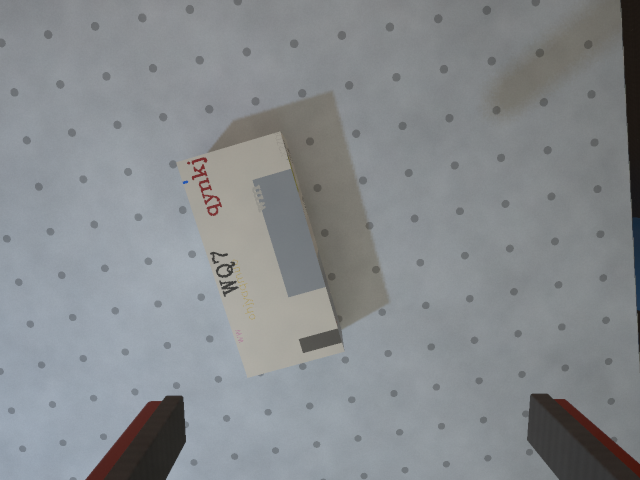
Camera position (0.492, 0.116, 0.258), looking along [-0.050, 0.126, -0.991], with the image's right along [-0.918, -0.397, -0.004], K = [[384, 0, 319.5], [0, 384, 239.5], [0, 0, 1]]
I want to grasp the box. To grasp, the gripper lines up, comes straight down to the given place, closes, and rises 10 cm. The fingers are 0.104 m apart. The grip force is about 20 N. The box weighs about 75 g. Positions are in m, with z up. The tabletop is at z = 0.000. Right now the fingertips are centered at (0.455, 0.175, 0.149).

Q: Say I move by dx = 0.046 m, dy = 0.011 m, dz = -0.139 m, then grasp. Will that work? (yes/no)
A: yes

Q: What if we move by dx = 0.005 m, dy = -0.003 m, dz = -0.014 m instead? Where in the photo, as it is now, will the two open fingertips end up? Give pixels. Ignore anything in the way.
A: (189, 380) and (495, 378)

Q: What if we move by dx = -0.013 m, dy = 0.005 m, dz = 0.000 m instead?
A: (218, 448) and (557, 446)
